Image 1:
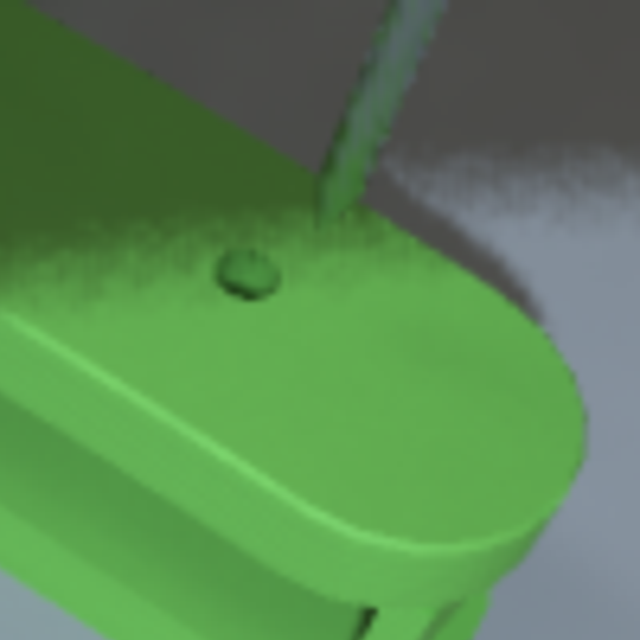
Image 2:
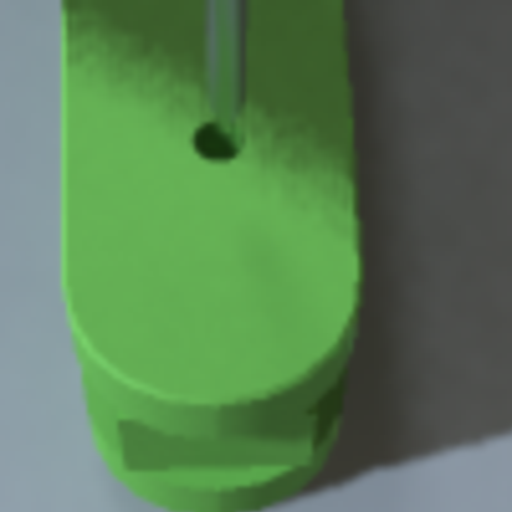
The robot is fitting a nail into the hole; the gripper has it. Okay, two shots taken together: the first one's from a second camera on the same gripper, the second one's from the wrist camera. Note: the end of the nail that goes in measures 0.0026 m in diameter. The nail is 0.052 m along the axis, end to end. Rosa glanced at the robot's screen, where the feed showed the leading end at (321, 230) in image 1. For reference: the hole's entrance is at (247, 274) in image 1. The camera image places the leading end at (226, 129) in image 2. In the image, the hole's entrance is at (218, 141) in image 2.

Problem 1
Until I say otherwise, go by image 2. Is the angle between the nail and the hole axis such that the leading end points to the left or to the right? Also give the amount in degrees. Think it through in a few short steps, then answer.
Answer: Leading end at (226, 129)
10 mm back along its center line: (226, 51)
If it were straight, that would be at (226, 51)
The difference has a component of 0.0 px to the right
At about 15.34 px/mm, that's 0.0 / 15.34 = 0.0 mm
Its top leans asin(0.0 / 10) = 0° that way
Answer: 0°
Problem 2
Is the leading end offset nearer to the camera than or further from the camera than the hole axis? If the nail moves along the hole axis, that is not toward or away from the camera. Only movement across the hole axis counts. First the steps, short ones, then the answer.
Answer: Image 2: leading end at (226, 129), hole at (218, 141)
Image 1: leading end at (321, 230), hole at (247, 274)
Let g be the gap along the axis, d the offset away from image 2's camera, and s the offset to the right in image 2
s ≈ 0.6 mm
In image 2 it looks 0.9 mm out along the axis: 0.55 g + 0.84 d = 0.9
In image 1 it looks 3.0 mm across the axis (right is positive): -0.92 d + 0.38 s = 3.0
Solving: g = 6.2 mm, d = -3.0 mm
Answer: nearer
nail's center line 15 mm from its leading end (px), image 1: (398, 48)
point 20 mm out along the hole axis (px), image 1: (337, 37)
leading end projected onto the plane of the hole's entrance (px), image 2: (226, 173)
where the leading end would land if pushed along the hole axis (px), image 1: (294, 297)
